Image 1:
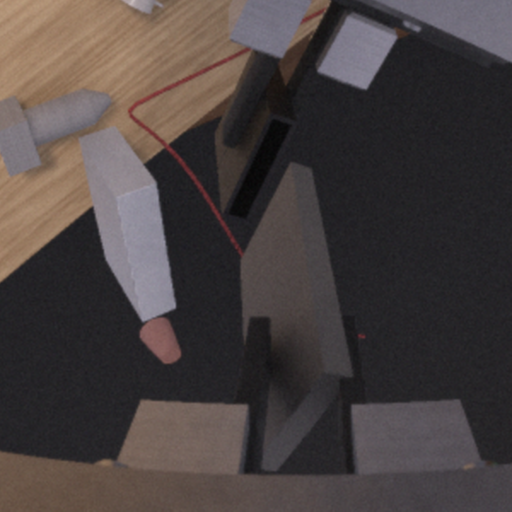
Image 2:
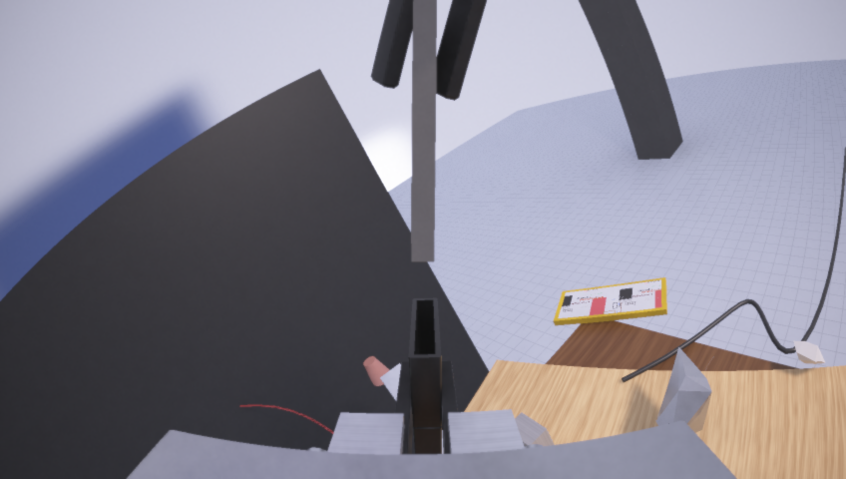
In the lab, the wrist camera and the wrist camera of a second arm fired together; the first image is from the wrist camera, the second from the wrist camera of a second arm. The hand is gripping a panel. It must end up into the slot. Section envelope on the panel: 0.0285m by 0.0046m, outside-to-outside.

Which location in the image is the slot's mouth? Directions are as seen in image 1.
(258, 171)
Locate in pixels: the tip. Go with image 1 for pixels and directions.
(273, 216)
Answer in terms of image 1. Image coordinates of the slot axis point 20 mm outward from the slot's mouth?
(268, 218)
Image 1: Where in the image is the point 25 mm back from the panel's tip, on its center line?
(283, 299)
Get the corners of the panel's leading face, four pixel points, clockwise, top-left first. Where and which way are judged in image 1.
(290, 161), (311, 167), (259, 265), (240, 260)
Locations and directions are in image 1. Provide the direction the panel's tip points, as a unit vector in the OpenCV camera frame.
[-0.10, -0.50, 0.86]
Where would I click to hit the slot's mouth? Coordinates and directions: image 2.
(425, 323)
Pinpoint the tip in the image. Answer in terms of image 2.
(422, 245)
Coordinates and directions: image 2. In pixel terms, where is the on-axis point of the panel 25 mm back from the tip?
(422, 137)
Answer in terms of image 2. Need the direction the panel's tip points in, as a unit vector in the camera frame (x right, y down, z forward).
[-0.01, 0.97, 0.25]
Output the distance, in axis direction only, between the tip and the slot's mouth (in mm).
22
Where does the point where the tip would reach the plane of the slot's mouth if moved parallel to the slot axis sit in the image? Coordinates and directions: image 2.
(424, 328)
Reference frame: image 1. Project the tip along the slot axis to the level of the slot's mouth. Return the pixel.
(262, 163)
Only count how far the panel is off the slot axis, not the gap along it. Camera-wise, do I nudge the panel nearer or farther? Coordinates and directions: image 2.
farther
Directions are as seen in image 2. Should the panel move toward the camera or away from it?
away
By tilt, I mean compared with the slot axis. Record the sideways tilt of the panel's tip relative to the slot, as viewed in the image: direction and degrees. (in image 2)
Left, 1.9°
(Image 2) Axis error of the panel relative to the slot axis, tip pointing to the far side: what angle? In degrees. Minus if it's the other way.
-3.8
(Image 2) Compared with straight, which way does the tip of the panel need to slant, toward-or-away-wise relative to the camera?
Away from the camera
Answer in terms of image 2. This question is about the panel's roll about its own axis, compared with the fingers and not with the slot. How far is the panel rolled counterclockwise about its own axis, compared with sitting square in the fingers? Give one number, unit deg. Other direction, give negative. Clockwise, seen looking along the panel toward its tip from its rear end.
-24.9
